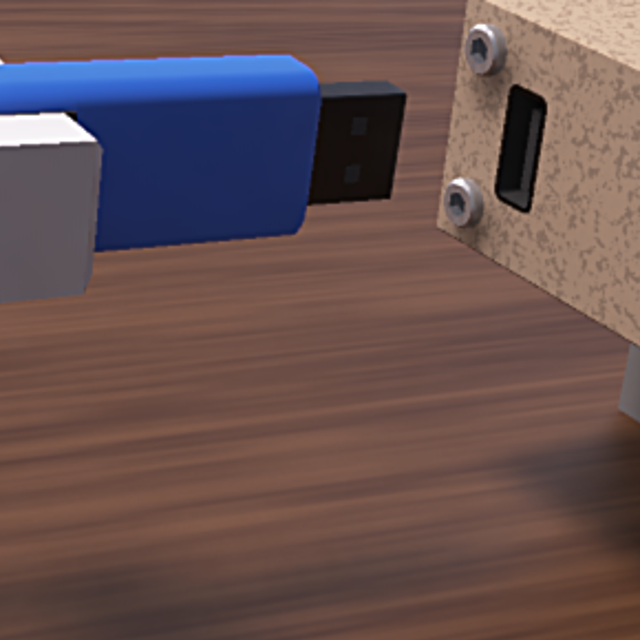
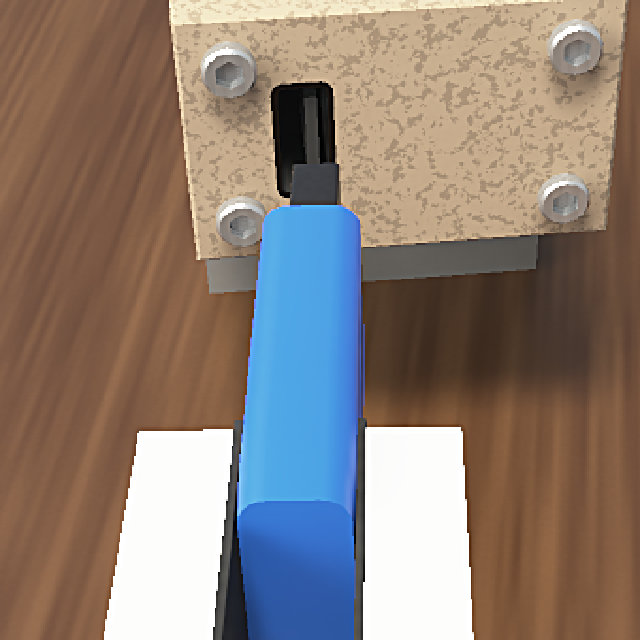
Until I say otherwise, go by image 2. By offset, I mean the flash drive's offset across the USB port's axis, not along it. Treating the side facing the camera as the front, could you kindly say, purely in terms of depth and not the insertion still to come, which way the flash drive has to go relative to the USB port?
Toward the back

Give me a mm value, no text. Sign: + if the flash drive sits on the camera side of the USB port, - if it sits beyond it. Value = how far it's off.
3.8

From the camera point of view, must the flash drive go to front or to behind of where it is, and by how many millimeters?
To behind, 3.8 mm

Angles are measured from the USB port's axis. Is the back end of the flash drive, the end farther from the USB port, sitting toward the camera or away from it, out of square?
Toward the camera

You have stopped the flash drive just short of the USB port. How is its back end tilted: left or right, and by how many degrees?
Left, 5.7°

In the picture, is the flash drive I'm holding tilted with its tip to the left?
No

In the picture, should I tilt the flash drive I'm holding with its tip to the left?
Yes
